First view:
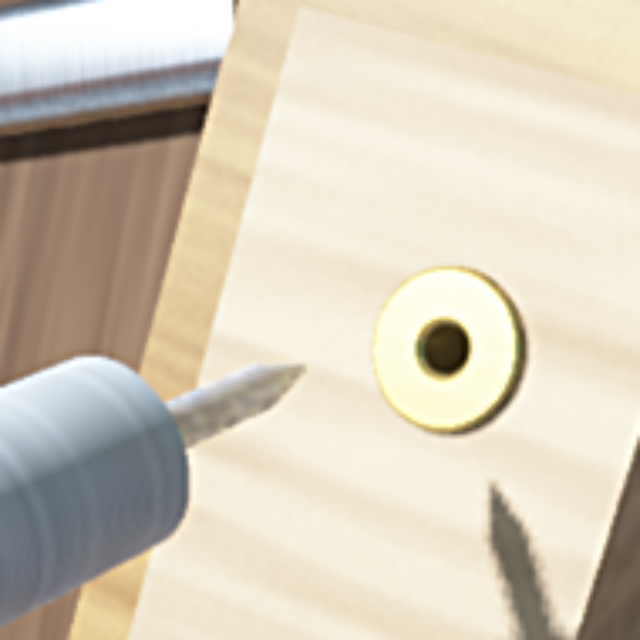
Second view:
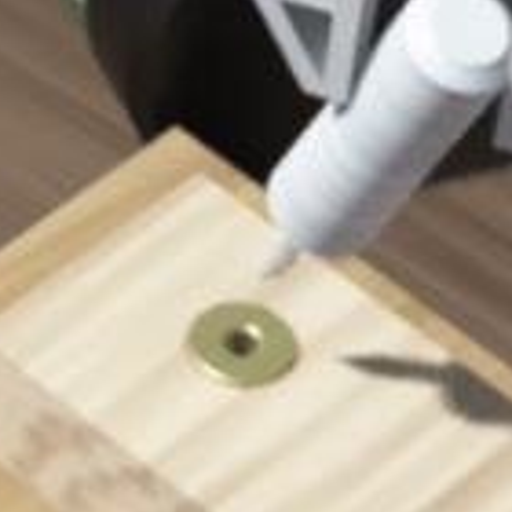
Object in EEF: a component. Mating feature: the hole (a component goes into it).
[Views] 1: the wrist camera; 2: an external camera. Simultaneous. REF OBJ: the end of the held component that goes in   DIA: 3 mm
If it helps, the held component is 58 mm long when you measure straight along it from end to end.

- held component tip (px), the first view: [304, 367]
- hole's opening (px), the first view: [443, 348]
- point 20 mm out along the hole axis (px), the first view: [300, 324]
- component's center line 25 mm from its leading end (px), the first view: [31, 492]
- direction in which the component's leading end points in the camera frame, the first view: [0.54, -0.36, 0.76]
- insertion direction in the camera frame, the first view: [0.42, -0.04, 0.91]
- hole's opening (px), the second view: [242, 340]
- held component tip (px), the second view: [261, 280]
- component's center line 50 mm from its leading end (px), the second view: [440, 63]
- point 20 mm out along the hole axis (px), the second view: [262, 207]
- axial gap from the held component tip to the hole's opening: 13.5 mm
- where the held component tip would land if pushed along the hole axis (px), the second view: [247, 369]
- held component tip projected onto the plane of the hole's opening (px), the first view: [399, 380]

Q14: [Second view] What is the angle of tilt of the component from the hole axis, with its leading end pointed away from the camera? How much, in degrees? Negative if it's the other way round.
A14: 15

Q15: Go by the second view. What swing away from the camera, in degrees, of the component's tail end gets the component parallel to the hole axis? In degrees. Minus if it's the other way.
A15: 15

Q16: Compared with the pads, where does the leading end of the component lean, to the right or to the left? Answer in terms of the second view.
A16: left

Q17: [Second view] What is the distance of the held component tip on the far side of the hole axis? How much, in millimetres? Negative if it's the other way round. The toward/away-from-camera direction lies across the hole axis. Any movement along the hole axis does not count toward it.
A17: -3.9

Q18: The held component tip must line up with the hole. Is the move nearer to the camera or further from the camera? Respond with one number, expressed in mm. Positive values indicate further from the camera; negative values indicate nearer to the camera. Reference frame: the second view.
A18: 3.9

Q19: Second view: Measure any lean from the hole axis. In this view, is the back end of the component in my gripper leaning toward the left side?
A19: No

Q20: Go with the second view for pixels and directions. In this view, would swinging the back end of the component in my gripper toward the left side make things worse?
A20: No

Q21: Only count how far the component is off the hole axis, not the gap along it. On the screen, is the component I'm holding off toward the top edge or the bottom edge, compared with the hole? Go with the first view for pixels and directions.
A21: bottom

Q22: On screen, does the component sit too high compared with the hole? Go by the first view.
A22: No
